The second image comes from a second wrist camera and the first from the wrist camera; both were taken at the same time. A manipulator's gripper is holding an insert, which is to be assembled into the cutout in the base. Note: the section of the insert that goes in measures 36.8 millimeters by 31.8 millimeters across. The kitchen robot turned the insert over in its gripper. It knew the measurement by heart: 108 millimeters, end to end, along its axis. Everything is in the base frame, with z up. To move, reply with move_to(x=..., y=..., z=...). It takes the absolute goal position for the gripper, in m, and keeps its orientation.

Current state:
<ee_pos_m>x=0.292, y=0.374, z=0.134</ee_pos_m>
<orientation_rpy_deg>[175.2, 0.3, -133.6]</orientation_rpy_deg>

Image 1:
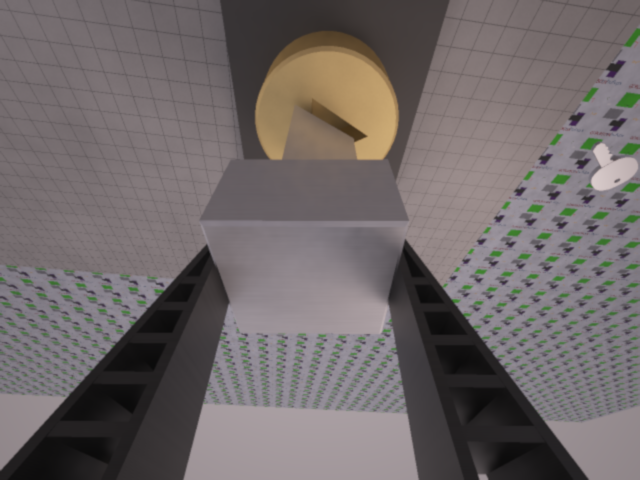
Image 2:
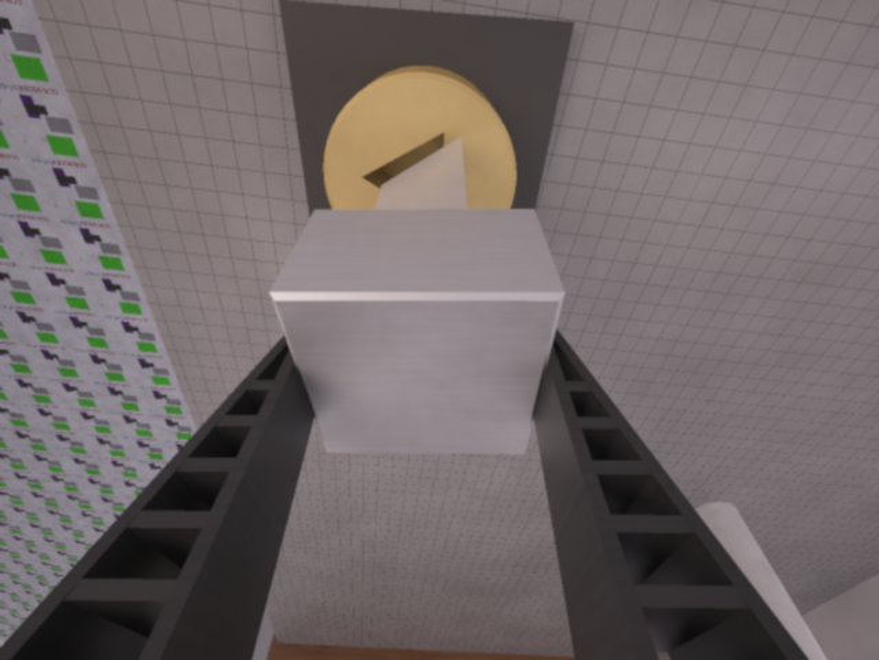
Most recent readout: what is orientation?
[175.2, 0.3, -133.6]
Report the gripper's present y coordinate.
0.374 m
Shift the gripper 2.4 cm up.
move_to(x=0.292, y=0.374, z=0.158)
